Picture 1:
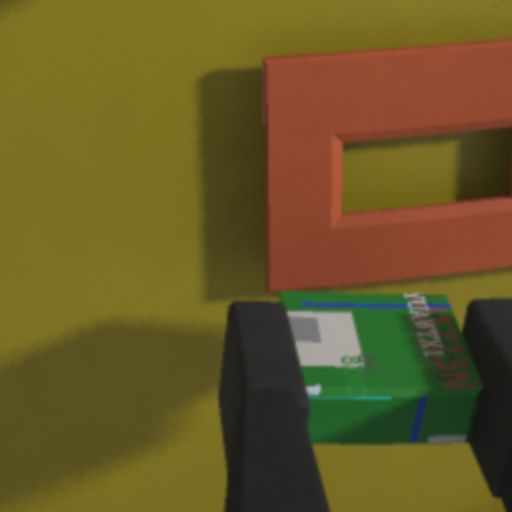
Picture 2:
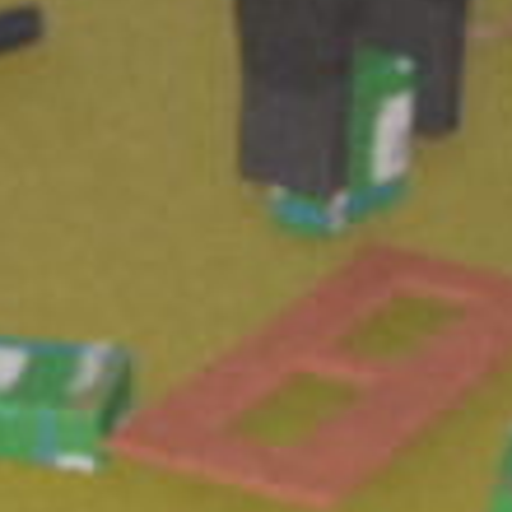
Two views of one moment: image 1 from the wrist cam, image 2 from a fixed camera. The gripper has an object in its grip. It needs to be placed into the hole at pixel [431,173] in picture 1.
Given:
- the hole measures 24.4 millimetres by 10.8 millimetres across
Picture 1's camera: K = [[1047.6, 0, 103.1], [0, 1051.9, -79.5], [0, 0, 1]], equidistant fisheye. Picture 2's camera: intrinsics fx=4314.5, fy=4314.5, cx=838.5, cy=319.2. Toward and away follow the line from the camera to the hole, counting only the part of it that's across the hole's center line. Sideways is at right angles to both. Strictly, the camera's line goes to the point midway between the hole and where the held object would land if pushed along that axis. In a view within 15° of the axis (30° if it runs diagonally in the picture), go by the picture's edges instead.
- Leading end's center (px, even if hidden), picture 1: (358, 317)
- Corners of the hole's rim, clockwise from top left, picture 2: (328, 340), (406, 280), (473, 297), (396, 358)
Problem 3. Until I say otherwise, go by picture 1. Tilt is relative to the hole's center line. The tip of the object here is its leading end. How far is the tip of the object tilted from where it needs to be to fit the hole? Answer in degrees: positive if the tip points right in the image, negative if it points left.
+3°
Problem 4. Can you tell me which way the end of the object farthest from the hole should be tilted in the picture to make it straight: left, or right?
Right
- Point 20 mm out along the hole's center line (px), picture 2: (408, 189)
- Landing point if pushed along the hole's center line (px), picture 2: (334, 265)
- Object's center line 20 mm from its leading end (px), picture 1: (381, 407)
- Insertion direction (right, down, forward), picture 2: [-0.09, 0.91, 0.41]
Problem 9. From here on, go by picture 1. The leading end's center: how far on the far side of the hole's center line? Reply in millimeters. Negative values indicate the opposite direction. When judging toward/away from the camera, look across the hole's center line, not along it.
10.4
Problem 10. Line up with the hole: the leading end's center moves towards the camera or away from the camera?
Towards
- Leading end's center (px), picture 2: (337, 217)
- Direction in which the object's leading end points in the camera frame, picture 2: [-0.10, 0.93, 0.36]
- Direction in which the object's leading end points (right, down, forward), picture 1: [0.08, -0.19, 0.98]
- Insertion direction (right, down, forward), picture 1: [0.02, -0.18, 0.98]
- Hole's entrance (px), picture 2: (401, 318)
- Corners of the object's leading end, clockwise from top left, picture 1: (285, 293), (437, 296), (428, 339), (279, 336)
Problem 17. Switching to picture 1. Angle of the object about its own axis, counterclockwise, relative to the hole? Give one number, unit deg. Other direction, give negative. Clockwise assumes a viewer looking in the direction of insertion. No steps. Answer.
-6
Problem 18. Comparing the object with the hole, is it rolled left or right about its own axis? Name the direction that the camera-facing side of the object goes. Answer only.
Right
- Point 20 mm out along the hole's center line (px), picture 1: (475, 242)
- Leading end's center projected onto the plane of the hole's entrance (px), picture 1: (348, 288)
